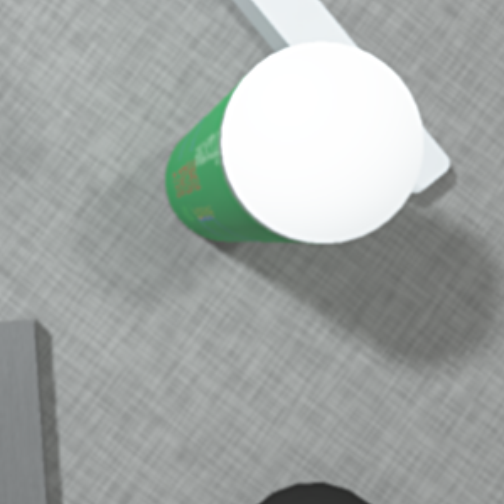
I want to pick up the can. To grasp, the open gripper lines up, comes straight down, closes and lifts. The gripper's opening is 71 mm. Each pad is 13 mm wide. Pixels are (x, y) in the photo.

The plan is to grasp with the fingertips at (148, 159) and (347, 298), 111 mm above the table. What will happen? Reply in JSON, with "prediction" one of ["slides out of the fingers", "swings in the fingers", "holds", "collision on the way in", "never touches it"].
{"prediction": "slides out of the fingers"}
